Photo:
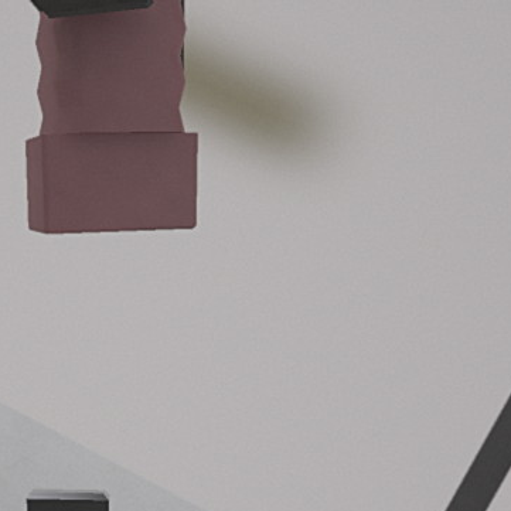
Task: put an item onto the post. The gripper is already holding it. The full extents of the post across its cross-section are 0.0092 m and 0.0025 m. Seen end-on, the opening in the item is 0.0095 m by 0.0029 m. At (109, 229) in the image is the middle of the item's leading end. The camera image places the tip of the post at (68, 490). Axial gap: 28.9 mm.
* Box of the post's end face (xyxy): [32, 488, 104, 493]
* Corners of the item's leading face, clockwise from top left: (27, 230), (165, 225), (198, 228), (45, 234)
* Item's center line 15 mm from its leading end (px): (108, 82)
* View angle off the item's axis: 87°
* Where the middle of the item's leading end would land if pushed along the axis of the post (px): (110, 491)
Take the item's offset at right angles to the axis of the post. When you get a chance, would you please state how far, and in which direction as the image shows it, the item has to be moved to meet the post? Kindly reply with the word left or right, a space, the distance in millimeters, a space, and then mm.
left 4.7 mm
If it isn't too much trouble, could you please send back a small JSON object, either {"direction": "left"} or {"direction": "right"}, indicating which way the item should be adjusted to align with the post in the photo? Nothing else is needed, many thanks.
{"direction": "left"}
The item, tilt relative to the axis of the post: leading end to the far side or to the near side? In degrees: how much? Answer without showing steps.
7° to the far side
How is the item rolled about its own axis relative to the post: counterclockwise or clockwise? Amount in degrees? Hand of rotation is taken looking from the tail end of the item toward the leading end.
19° counterclockwise
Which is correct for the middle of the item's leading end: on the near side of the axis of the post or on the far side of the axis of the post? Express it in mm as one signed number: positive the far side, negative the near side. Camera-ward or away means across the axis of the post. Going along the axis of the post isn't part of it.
-0.1
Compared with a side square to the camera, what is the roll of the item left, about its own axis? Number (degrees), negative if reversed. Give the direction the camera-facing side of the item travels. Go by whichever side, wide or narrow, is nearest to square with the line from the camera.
-17
